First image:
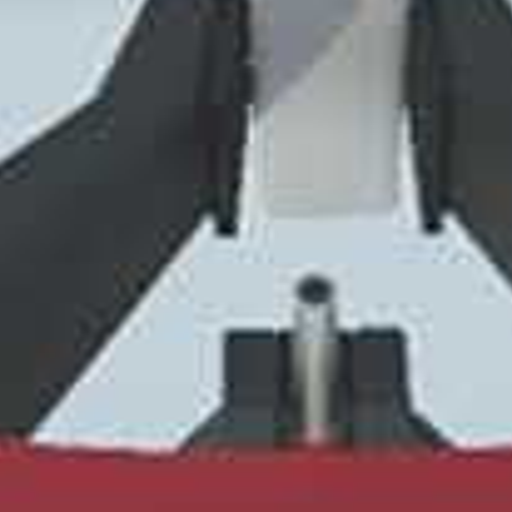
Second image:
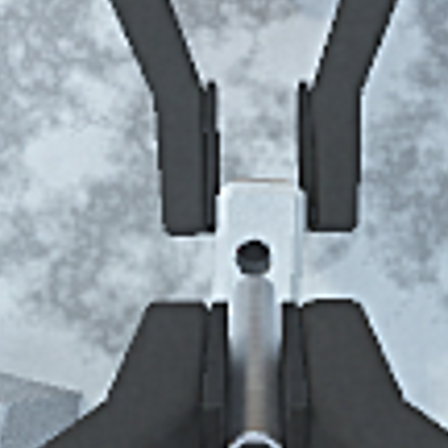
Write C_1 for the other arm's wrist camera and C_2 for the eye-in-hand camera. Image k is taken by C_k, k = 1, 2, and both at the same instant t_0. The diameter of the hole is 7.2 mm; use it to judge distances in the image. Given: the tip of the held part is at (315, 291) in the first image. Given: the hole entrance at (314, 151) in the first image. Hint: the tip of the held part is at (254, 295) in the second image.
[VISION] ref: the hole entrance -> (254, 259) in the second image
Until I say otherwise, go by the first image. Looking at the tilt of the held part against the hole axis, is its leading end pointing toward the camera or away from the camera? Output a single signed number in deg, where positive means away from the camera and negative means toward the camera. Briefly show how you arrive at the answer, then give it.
Leading end at (315, 291)
50 mm back along its center line: (315, 422)
If it were straight, that would be at (316, 475)
The difference has a component of 49.4 px away from the camera
At about 4.47 px/mm, that's 49.4 / 4.47 = 11.1 mm
Its tail end leans asin(11.1 / 50) = 13° that way, so its leading end points toward the camera
=> -13
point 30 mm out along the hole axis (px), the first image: (315, 305)
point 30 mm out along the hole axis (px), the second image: (254, 279)
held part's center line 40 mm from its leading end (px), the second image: (254, 411)
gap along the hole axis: 29.8 mm
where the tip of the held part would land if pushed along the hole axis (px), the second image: (254, 273)
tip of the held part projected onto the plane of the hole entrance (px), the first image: (314, 138)
